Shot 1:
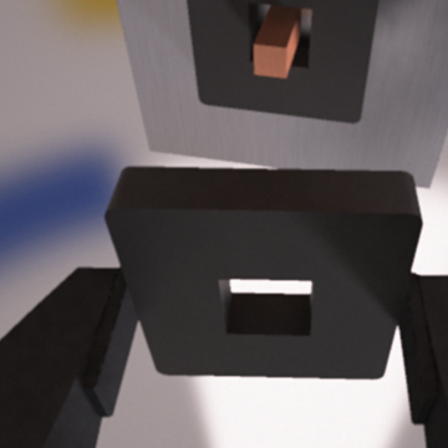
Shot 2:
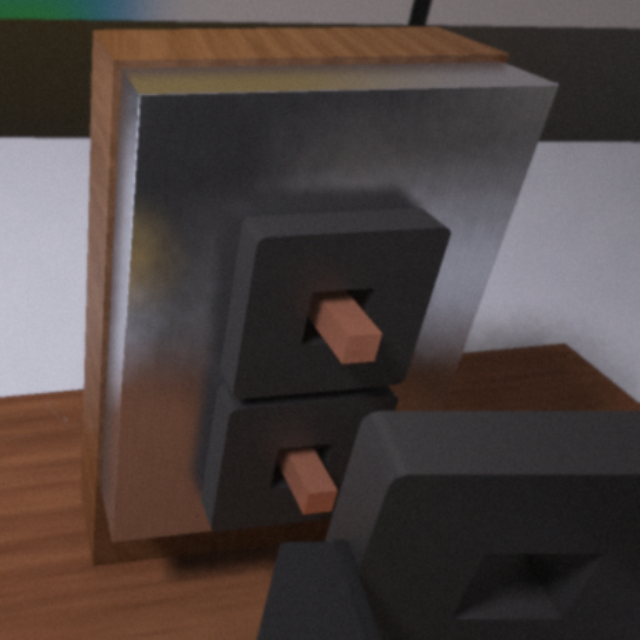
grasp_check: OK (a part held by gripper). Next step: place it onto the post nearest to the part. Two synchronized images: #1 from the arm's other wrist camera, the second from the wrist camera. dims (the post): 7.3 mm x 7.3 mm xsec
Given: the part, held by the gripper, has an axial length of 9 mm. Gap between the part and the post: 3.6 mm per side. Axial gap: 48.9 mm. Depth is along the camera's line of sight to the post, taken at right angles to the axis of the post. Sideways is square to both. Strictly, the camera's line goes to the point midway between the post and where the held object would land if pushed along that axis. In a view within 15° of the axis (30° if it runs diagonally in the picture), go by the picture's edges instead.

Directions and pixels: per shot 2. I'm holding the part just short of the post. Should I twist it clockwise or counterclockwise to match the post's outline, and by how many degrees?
Clockwise, 2 degrees.
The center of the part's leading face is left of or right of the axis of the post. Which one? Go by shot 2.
left
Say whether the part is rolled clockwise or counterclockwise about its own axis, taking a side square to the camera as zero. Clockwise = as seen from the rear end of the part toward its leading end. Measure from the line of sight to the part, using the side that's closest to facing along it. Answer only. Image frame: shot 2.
clockwise
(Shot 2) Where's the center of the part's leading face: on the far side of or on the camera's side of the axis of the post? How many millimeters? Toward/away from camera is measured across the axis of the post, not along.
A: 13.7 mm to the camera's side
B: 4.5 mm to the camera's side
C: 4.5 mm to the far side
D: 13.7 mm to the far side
A
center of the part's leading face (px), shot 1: (270, 266)
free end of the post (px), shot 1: (270, 61)
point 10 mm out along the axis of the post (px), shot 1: (260, 86)
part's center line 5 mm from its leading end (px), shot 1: (268, 288)
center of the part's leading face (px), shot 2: (487, 521)
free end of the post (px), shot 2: (361, 348)
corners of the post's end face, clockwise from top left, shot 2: (349, 336), (382, 333), (374, 361), (342, 363)
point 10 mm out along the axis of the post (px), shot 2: (387, 380)
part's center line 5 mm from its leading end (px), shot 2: (506, 555)
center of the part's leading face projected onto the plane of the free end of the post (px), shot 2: (327, 313)
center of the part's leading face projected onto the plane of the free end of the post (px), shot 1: (310, 104)
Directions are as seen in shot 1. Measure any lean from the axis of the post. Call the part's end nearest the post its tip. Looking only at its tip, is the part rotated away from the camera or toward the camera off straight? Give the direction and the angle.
Away from the camera, 5°
